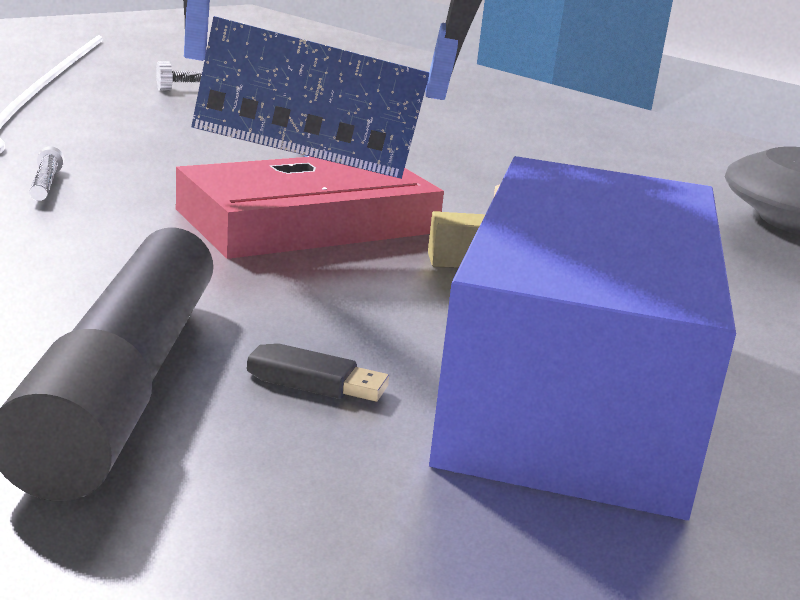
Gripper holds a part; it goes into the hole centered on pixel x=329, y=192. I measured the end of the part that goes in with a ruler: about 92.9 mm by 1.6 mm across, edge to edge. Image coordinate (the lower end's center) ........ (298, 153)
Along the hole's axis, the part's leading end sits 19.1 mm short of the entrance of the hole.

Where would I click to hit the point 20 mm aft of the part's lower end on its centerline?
(308, 108)

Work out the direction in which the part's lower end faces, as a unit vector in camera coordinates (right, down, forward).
[-0.25, 0.92, 0.29]

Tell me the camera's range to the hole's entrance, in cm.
46.8 cm

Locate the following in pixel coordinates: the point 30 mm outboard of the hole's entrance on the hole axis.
(333, 126)

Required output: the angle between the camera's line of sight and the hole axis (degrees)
71

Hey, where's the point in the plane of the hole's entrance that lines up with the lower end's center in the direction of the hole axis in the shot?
(295, 195)

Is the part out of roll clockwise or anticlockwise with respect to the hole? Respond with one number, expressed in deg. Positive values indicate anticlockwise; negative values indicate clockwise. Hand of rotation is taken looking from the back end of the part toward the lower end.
-27

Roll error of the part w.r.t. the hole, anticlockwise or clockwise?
Clockwise

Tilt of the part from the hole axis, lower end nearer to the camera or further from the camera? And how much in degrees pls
6° nearer

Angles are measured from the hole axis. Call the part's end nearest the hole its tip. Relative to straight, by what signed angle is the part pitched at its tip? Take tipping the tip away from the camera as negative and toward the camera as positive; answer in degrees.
+6°

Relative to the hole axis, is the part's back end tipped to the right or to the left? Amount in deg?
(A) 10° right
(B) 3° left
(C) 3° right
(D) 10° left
A

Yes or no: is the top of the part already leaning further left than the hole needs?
no

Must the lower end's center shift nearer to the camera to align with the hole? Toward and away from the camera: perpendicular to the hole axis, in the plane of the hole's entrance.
No

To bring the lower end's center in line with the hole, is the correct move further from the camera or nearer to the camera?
Further
